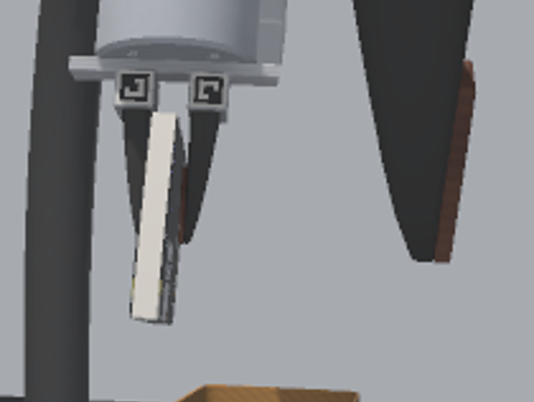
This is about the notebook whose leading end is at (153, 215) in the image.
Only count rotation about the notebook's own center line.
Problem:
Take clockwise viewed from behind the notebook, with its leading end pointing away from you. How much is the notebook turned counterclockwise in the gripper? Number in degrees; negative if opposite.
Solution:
2

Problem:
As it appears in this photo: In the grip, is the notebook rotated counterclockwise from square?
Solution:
no
